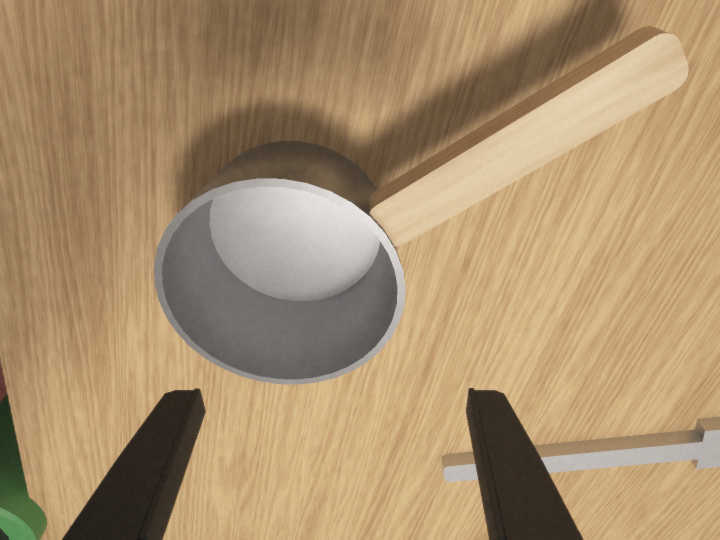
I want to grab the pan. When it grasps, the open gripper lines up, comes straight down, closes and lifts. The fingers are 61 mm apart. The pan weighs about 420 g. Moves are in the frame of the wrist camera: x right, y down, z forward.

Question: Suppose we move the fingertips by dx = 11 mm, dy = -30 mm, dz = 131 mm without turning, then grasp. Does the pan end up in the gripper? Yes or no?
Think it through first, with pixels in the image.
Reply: Open fingertips: (306, 270) and (436, 269)
Their height above the table: 44 mm
Way in: clear.
The fingers overlap it by 16 mm from their tips.
Width at the pads: 4 mm
Once gripped, the pads press on it about 5° from head-on.
Weight: about 420 g
Center of mass: (305, 243), 45 mm horizontally from the middle of where it's gripped
The pads can hold that.
Answer: Yes

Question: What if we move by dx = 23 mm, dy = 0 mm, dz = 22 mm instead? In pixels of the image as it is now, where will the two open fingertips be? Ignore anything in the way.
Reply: (310, 380) and (535, 380)
